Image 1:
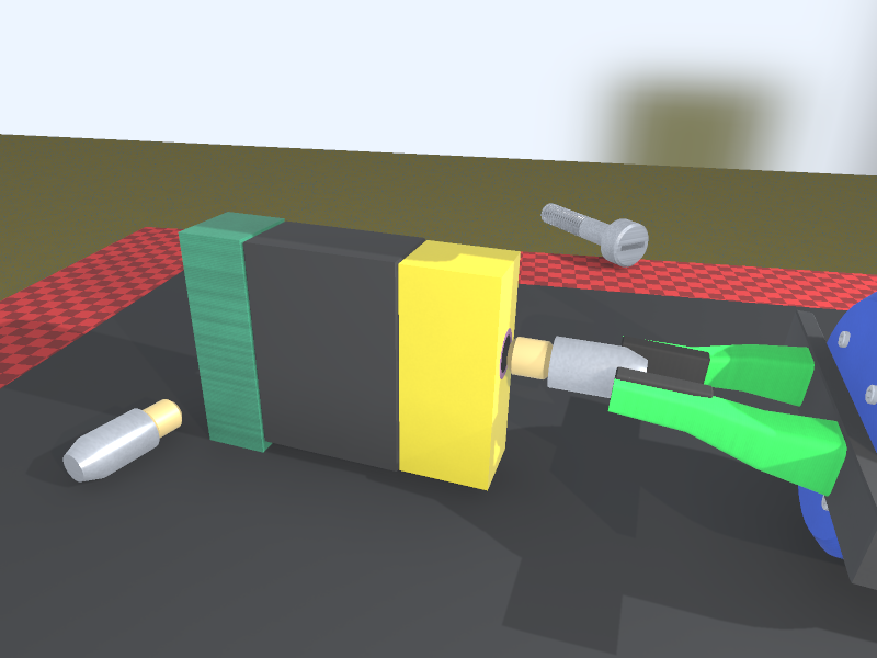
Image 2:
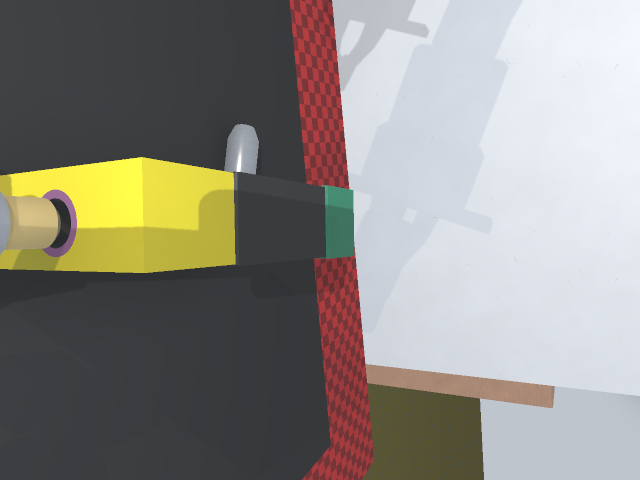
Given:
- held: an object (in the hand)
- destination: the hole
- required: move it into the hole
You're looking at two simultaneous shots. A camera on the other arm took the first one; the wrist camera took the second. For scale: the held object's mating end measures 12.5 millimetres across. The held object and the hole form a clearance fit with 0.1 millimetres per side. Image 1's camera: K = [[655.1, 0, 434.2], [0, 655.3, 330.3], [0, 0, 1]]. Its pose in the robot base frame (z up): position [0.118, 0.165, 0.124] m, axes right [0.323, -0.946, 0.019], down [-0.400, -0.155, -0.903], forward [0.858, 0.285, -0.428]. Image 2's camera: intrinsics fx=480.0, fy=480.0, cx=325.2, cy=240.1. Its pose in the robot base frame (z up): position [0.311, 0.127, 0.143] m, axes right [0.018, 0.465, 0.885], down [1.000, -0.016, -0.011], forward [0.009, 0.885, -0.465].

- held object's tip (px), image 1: (509,354)
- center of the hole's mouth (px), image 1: (505,353)
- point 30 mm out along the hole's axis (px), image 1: (598,369)
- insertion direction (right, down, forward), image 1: [-0.95, -0.15, 0.28]
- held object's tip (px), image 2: (49,223)
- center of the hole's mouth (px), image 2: (55,223)
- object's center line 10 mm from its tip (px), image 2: (7,222)
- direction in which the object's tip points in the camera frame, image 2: [0.47, -0.02, 0.88]
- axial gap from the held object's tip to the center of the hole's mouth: 1.4 mm
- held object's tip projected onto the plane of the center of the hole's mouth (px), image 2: (55,223)
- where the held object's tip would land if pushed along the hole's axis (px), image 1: (505,353)
